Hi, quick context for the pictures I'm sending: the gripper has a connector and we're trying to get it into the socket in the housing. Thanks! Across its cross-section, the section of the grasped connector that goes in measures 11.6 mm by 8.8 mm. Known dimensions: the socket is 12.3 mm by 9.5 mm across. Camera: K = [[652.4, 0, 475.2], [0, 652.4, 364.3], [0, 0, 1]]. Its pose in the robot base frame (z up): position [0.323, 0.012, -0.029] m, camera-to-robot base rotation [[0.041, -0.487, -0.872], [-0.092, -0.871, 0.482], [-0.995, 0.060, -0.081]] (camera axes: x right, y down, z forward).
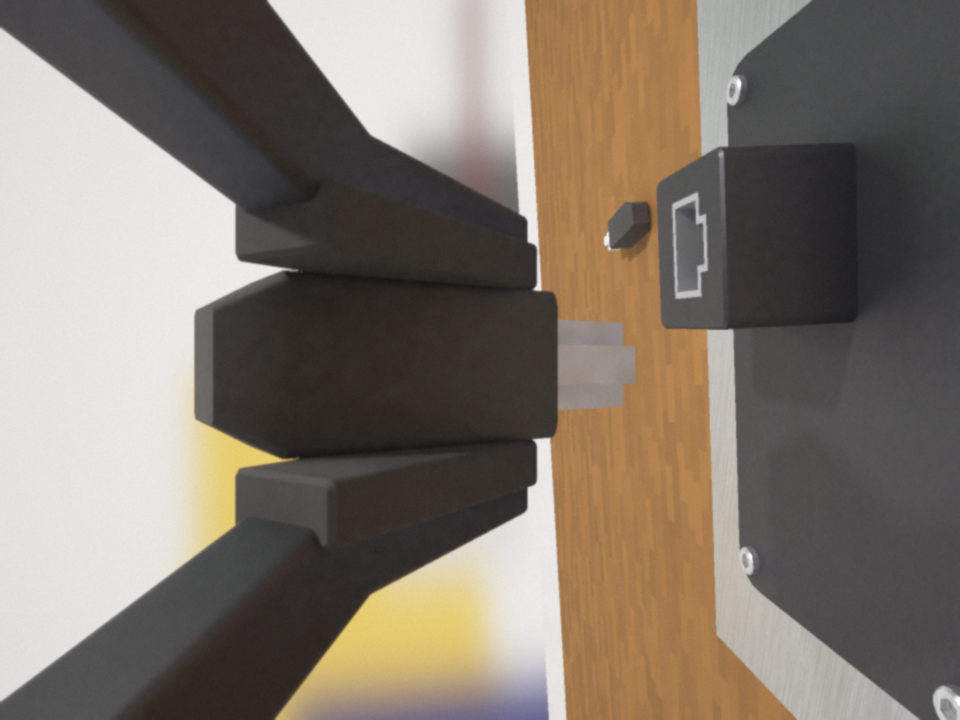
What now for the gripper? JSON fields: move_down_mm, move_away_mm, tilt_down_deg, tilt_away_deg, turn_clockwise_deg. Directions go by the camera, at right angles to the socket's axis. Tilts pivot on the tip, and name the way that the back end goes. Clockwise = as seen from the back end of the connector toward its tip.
{"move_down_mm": -16.0, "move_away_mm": 0.4, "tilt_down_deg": 5, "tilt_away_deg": 29, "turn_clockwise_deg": 3}
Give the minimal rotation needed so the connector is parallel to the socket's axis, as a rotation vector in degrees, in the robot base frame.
[-11, -27, 0]
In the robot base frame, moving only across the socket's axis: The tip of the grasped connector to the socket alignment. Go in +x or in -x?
+x
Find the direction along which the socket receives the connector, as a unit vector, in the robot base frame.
[0.00, 0.00, -1.00]
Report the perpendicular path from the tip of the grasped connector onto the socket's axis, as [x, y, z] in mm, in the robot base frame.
[8.4, 13.6, 0.0]
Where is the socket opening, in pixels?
(686, 248)
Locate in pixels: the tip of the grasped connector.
(607, 364)
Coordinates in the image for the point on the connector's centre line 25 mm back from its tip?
(458, 364)
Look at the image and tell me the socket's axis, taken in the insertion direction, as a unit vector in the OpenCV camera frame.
[0.99, -0.06, 0.08]
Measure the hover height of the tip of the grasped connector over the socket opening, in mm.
12.4
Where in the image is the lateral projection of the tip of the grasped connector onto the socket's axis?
(601, 252)
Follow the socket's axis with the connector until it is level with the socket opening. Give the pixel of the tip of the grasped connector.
(691, 359)
